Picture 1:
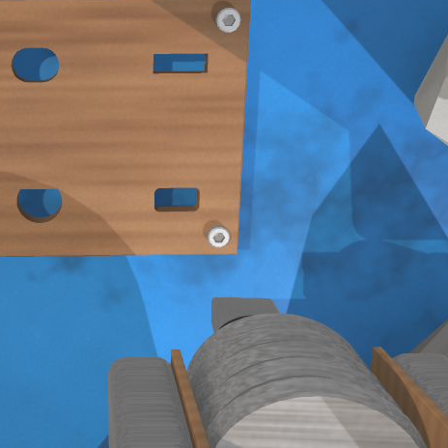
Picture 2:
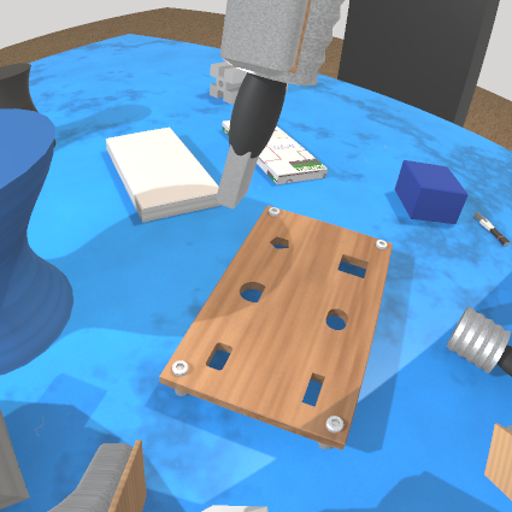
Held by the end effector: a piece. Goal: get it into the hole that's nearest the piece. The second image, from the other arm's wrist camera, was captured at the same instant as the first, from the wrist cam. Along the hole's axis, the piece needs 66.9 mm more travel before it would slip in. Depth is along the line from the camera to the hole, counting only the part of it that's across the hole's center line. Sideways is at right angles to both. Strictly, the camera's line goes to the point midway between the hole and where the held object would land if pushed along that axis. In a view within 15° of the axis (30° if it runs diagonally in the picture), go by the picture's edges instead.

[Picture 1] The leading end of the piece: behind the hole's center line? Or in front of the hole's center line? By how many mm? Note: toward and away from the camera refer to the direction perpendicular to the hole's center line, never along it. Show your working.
Picture 1: leading end at [241, 311], hole at [176, 199]
Picture 2: leading end at [231, 197], hole at [219, 355]
Let g be the gap along the axis, d the offset away from picture 1's camera, and s the offset to the right in picture 1
s ≈ 2.8 mm
In picture 1 it looks 21.6 mm out along the axis: 0.33 g + 0.94 d - 0.02 s = 21.6
In picture 2 it looks 38.5 mm out along the axis: 0.61 g - 0.05 d - 0.79 s = 38.5
Solving: g = 66.7 mm, d = -0.4 mm
So: 0.4 mm in front
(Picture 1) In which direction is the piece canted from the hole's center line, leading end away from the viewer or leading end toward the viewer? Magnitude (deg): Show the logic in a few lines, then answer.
Leading end at [241, 311]
30 mm back along its center line: [270, 381]
If it were straight, that would be at [291, 416]
The difference has a component of 38.2 px toward the viewer
At about 6.71 px/mm, that's 38.2 / 6.71 = 5.7 mm
Its tail end leans asin(5.7 / 30) = 11° that way, so its leading end points away from the viewer
So: 11 deg away
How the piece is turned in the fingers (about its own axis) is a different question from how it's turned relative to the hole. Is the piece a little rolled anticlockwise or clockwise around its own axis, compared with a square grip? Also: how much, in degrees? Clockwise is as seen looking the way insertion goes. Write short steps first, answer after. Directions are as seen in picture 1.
Across its leading end, its midline runs from [212, 310] to [270, 311]
Square in the fingers, that would run from [212, 310] to [270, 311]
So it's rolled about 0°
So: 0 deg
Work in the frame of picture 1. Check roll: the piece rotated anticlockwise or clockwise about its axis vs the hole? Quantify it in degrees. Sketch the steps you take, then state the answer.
Across its leading end, its midline runs from [212, 310] to [270, 311]
Matched to the hole, that would run from [212, 310] to [270, 311]
So it's rolled about 0°
So: 0 deg
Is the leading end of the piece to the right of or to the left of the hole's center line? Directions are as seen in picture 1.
Right
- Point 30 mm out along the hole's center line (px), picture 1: [194, 241]
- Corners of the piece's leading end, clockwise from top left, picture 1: [212, 297], [271, 298], [270, 325], [212, 323]
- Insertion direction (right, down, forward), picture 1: [-0.01, -0.29, 0.96]
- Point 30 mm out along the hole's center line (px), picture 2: [223, 295]
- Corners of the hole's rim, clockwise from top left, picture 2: [217, 341], [234, 347], [221, 371], [204, 364]
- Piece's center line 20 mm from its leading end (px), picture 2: [253, 124]
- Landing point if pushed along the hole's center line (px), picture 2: [221, 362]
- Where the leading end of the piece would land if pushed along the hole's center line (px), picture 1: [186, 193]
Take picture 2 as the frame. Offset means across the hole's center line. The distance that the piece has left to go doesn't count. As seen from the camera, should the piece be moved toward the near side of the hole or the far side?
far
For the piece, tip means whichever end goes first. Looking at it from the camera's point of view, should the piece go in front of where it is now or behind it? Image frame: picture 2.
behind
